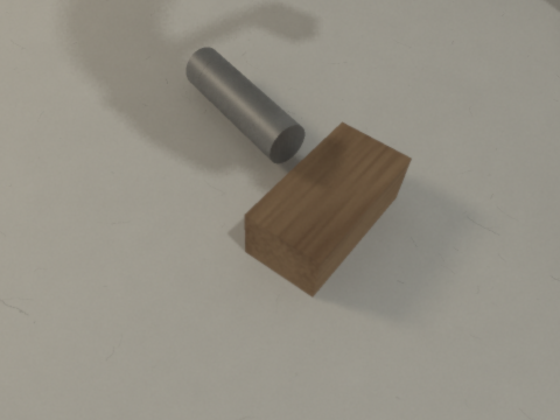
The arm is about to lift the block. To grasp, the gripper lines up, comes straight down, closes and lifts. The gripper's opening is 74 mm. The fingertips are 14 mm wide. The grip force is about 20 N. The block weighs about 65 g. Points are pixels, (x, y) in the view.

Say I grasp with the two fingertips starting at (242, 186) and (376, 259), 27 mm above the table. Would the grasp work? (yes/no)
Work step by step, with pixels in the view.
Way in: clear.
The fingers overlap it by 3 mm from their tips.
Width at the pads: 42 mm
Once gripped, the pads press on it head-on.
Weight: about 65 g
Center of mass: (328, 205), 24 mm horizontally from the middle of where it's gripped
The pads can hold that.
Answer: yes
